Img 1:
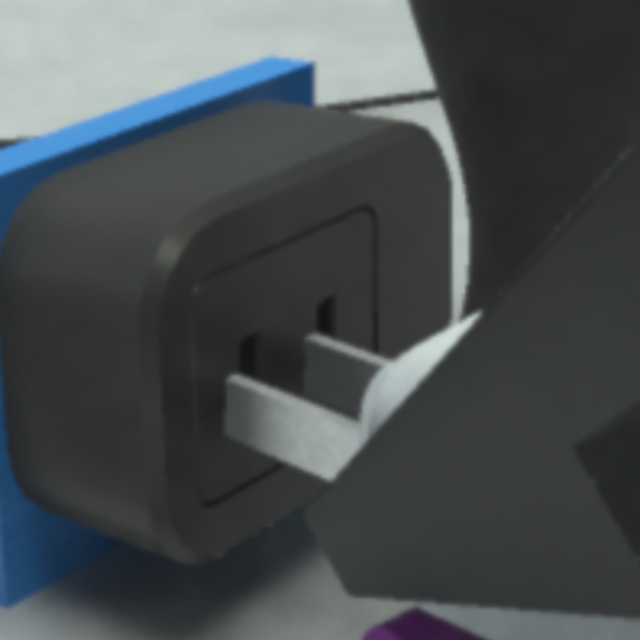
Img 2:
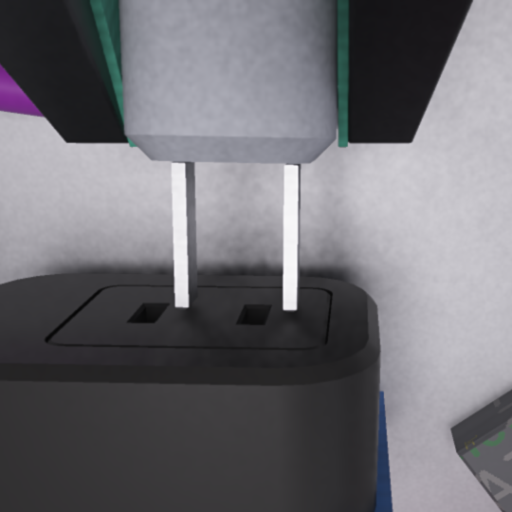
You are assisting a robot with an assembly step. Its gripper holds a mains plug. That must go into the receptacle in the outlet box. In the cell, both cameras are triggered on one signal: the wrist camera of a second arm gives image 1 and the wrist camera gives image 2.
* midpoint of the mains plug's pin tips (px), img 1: (267, 382)
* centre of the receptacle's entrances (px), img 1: (289, 353)
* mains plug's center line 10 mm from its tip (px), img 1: (349, 414)
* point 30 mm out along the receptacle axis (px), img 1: (557, 423)
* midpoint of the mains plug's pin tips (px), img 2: (239, 306)
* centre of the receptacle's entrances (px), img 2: (201, 313)
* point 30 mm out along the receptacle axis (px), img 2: (187, 44)
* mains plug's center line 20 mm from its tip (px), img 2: (237, 134)
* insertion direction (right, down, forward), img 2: [0.00, 0.94, 0.35]
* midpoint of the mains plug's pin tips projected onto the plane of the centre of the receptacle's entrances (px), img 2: (239, 310)
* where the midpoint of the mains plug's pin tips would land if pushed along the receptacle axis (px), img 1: (263, 381)
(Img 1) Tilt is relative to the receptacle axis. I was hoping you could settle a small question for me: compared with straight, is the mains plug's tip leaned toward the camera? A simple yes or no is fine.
Yes
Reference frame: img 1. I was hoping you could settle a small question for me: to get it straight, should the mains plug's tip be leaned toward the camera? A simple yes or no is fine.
No
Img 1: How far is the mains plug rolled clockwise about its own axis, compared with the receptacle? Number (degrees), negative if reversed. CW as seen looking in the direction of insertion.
-1
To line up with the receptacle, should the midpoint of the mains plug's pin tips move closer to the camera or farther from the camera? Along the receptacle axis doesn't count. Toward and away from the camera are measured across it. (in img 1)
farther
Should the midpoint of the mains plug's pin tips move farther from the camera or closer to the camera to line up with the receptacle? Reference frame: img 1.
farther
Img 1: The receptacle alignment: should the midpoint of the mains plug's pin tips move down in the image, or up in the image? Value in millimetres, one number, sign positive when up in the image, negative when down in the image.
3.5
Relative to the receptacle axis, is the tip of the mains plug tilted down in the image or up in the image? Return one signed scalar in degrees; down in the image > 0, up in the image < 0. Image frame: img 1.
-5
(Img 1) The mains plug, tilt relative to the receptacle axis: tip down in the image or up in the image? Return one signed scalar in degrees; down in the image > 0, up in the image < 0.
-5
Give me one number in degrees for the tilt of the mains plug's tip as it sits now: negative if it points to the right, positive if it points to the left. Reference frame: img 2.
+2°
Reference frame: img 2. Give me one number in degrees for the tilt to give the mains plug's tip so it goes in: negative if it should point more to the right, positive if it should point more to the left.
-2°
